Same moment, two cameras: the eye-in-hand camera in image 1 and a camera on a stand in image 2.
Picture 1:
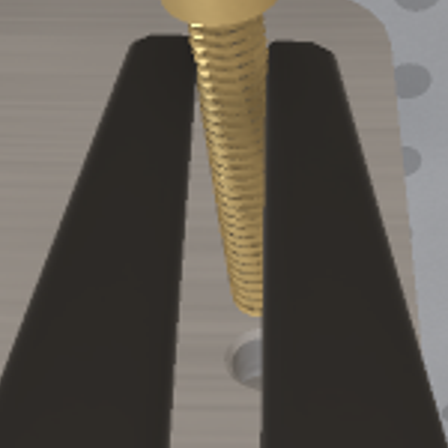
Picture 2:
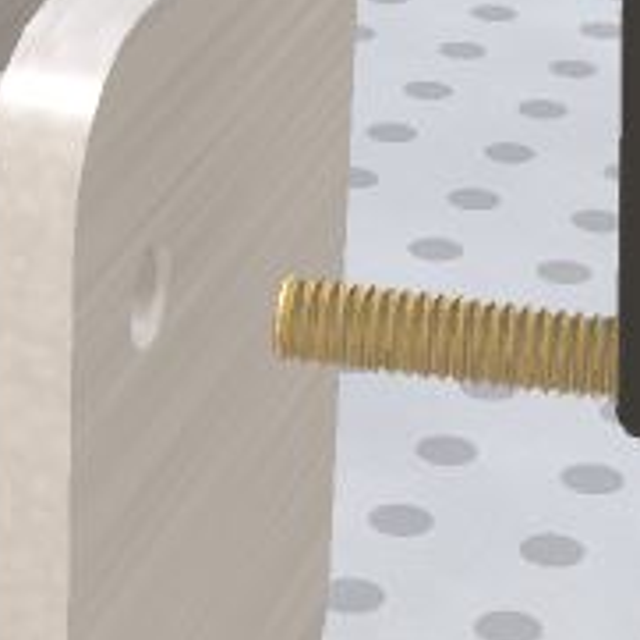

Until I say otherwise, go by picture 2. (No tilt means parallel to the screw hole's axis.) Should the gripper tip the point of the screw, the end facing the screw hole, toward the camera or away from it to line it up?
Away from it
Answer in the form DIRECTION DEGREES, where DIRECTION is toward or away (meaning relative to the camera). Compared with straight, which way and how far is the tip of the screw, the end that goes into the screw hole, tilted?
toward 4
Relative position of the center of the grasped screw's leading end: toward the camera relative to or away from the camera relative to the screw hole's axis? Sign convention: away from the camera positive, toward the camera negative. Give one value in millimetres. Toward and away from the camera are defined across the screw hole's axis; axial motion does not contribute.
-0.2
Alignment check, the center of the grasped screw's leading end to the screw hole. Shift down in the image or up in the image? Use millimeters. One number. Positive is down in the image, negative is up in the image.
0.0
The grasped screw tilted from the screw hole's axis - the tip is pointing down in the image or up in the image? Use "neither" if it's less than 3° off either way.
neither
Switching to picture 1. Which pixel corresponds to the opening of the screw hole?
(264, 358)
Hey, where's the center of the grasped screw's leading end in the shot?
(264, 294)
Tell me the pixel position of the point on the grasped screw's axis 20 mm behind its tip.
(241, 134)
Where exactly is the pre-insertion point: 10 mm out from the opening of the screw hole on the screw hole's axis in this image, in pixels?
(262, 290)
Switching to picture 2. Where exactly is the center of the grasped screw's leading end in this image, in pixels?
(282, 317)
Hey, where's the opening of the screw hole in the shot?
(150, 294)
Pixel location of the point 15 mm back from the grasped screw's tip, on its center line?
(501, 345)
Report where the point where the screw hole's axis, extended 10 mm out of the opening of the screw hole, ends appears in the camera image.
(290, 317)
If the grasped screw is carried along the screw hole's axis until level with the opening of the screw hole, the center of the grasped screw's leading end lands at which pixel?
(149, 294)
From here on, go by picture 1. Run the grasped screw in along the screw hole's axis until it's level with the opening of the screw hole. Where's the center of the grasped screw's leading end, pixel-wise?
(266, 359)
